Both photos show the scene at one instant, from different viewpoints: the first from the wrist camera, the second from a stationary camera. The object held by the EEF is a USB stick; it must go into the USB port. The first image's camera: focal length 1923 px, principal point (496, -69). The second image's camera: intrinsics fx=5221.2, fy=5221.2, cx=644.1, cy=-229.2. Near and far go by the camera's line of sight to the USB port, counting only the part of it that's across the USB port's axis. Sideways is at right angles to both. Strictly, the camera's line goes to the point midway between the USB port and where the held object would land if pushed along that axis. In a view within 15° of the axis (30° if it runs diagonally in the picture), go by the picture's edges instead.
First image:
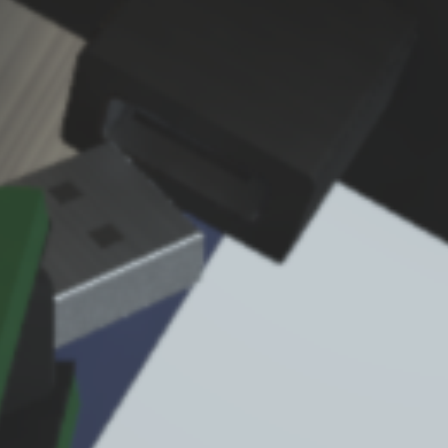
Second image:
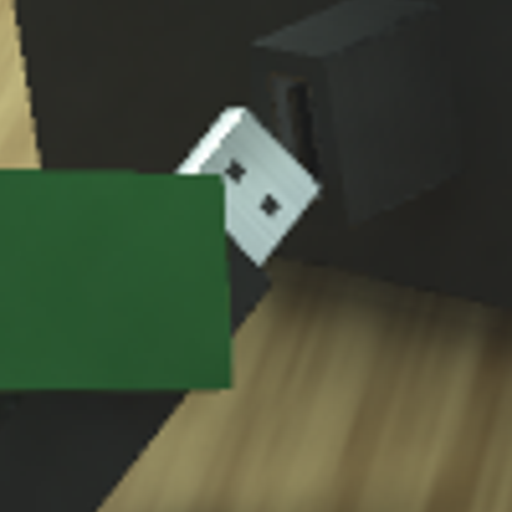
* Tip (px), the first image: (156, 208)
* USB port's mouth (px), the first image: (183, 160)
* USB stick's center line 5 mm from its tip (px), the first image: (94, 235)
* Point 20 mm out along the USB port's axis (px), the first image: (25, 374)
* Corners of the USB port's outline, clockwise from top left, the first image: (111, 95), (268, 183), (253, 223), (101, 137)
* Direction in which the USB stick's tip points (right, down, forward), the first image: [0.75, -0.28, 0.60]
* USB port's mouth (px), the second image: (297, 137)
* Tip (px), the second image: (274, 148)
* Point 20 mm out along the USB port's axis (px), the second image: (157, 204)
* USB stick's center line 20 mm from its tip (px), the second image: (159, 294)
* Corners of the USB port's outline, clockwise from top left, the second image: (271, 76), (306, 83), (324, 198), (288, 191)
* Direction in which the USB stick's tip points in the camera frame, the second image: [0.55, -0.70, 0.46]
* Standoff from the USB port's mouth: 4.1 mm
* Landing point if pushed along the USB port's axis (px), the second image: (302, 135)
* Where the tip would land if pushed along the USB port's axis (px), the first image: (186, 168)

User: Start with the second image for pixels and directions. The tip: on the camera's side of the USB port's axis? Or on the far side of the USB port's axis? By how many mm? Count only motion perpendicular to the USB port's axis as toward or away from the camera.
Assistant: 0.9 mm to the camera's side

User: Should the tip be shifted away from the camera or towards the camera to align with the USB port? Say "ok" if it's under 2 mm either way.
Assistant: ok

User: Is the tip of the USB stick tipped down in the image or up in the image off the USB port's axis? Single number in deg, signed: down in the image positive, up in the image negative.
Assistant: -25

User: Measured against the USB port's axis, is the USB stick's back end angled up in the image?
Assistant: No

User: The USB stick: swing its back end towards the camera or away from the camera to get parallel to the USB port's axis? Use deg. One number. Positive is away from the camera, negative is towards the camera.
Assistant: -15

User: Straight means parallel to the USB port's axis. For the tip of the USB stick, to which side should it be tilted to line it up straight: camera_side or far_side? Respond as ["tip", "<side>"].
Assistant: ["tip", "far_side"]

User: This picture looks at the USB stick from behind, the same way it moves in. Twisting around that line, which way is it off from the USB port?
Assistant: Counterclockwise.

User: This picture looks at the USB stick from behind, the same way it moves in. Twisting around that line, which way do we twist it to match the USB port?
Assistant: Clockwise.
